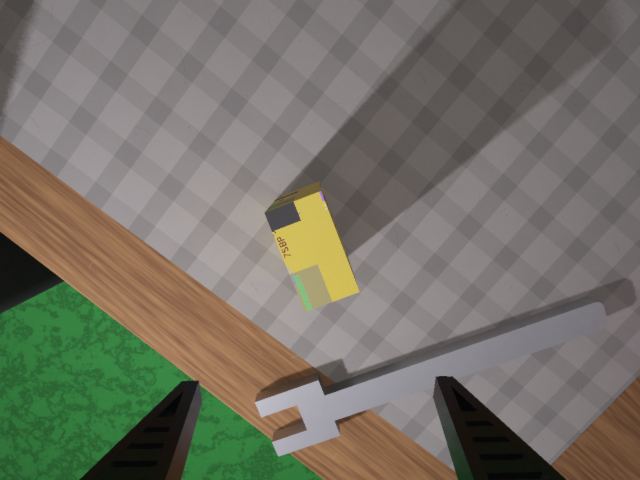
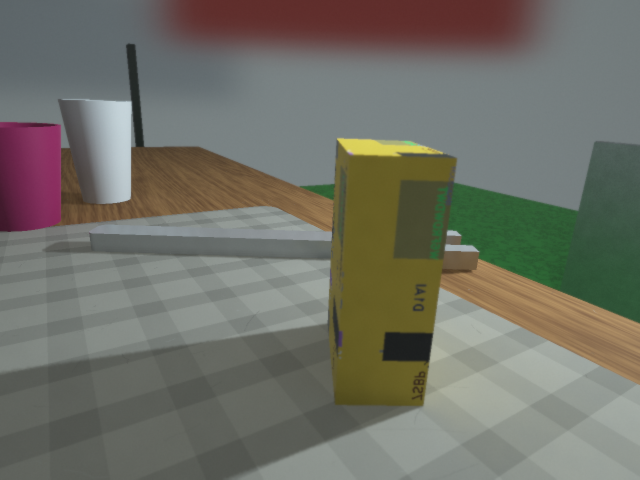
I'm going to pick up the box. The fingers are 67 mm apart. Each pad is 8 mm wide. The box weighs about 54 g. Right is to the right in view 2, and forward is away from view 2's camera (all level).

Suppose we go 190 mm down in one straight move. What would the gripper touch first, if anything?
Nothing
